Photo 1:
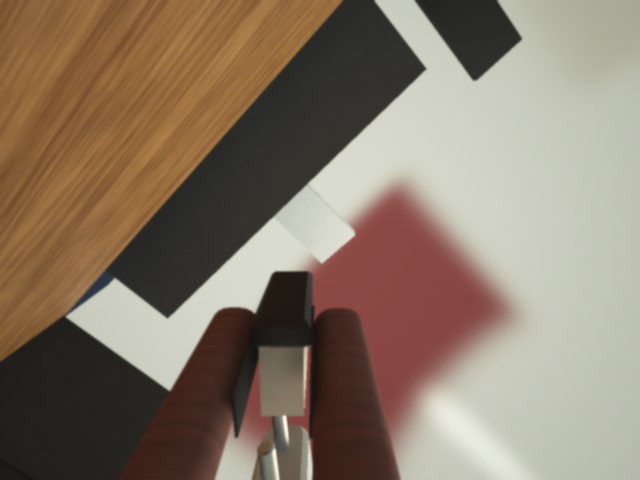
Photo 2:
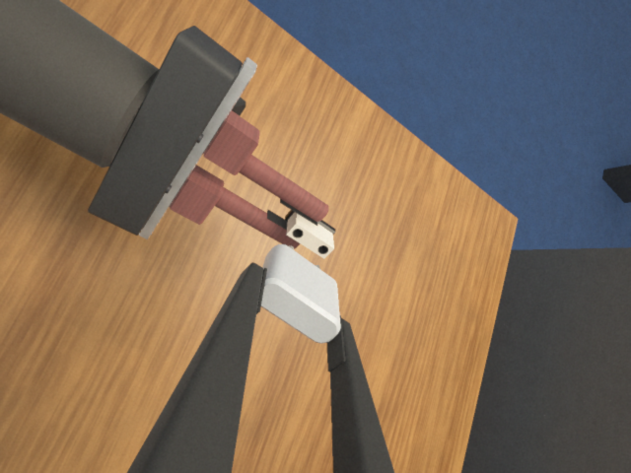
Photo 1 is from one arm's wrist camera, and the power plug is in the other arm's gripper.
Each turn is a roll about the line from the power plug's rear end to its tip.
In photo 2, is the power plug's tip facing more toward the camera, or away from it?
Away
